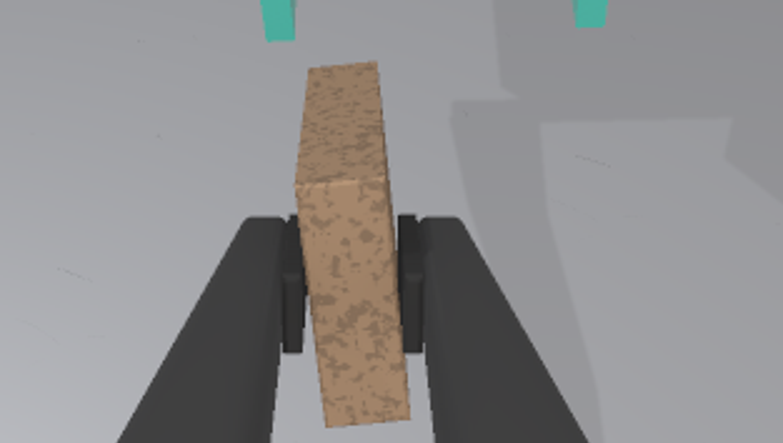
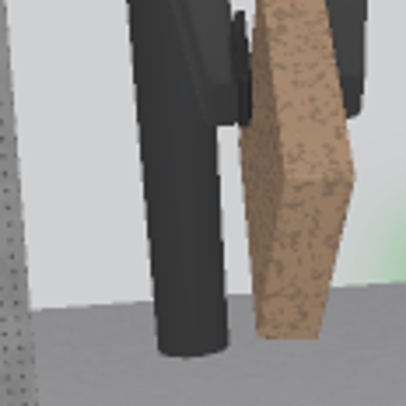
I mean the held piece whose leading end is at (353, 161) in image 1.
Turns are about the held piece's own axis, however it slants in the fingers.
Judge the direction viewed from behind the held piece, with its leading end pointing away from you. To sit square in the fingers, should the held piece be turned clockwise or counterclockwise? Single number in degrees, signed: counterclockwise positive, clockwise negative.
-6
